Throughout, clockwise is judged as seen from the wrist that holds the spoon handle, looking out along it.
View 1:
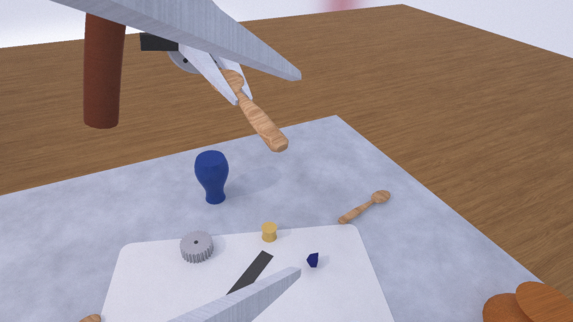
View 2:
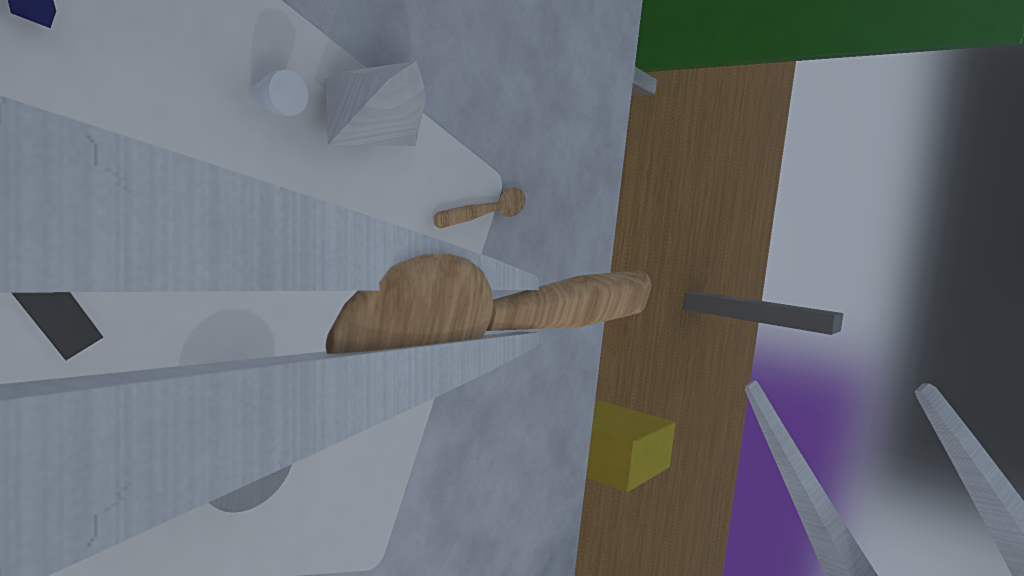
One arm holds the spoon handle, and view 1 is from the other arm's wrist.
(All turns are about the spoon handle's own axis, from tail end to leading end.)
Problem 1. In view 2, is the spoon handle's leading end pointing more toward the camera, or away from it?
away
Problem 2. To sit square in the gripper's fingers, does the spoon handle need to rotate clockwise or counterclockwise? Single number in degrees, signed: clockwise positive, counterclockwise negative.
-20
